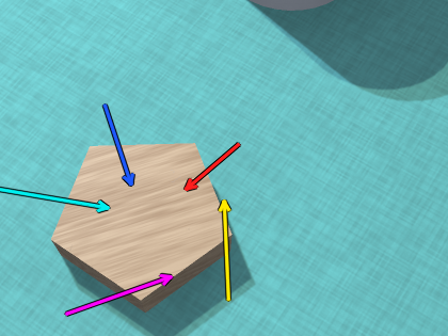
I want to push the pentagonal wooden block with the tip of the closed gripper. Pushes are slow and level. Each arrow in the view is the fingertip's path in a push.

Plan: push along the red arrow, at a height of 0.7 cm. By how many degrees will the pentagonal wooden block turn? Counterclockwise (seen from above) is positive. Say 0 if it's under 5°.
0
